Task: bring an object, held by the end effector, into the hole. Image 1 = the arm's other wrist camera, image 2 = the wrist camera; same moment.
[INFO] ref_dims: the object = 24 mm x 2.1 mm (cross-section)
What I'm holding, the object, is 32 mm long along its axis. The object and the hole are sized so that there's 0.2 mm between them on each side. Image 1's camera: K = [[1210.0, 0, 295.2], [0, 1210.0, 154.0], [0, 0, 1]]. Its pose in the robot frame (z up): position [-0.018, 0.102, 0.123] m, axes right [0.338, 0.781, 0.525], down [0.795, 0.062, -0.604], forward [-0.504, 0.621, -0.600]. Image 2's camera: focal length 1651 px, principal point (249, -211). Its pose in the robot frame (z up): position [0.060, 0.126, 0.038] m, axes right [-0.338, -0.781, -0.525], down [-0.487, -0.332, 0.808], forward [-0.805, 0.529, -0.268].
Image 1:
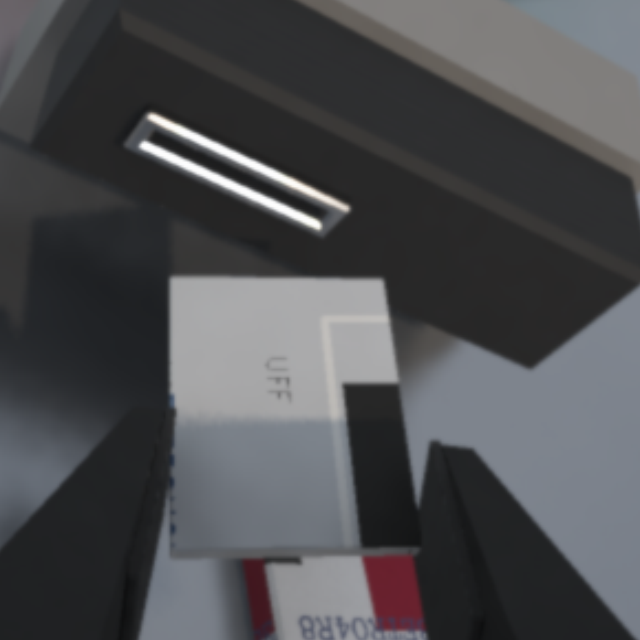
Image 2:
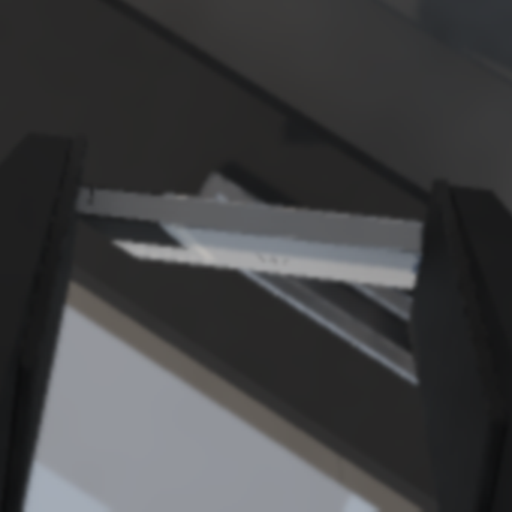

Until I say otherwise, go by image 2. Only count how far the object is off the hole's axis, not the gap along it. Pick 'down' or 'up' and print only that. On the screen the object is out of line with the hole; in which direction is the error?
up
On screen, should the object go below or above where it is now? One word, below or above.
below
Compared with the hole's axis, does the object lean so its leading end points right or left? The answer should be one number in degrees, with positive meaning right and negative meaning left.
+7
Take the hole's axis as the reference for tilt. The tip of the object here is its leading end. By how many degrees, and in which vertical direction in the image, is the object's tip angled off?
4° down
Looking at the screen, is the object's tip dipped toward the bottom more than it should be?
Yes
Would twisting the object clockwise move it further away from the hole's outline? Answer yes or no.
No
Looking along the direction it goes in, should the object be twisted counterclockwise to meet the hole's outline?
No.
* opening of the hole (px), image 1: (239, 180)
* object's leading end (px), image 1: (276, 282)
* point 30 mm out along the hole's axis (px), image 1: (216, 385)
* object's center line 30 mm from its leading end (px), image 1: (296, 533)
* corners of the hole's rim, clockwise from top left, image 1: (154, 132), (329, 214), (319, 225), (144, 145)
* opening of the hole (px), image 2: (321, 281)
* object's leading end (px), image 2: (274, 260)
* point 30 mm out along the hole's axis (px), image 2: (354, 279)
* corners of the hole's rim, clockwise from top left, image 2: (219, 199), (439, 340), (426, 364), (205, 222)
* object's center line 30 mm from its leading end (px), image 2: (249, 221)
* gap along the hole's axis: 14.5 mm
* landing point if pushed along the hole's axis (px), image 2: (265, 262)
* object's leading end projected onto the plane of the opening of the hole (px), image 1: (283, 191)
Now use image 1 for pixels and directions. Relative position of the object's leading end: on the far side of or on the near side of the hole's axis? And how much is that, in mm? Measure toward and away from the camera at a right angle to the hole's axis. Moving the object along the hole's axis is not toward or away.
far side, 1.2 mm
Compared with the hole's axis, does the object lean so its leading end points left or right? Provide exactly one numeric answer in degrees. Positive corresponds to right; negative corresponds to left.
-7
